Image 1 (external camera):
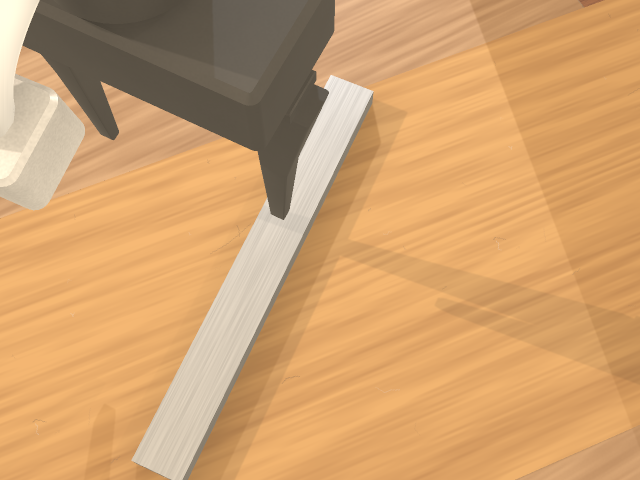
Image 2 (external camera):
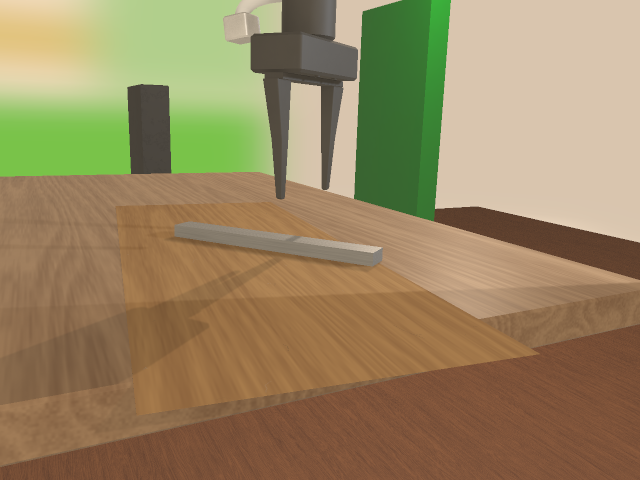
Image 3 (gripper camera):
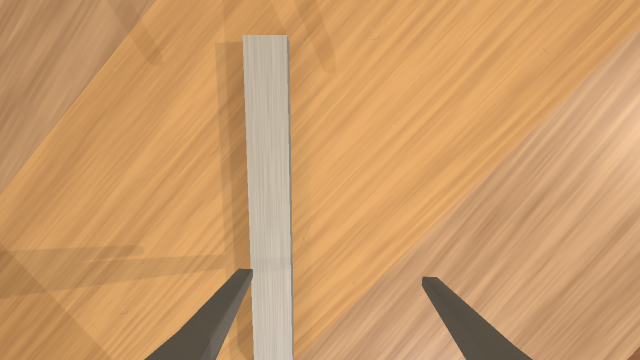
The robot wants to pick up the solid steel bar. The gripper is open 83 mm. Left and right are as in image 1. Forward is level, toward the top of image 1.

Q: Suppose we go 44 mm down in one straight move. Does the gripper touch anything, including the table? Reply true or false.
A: true
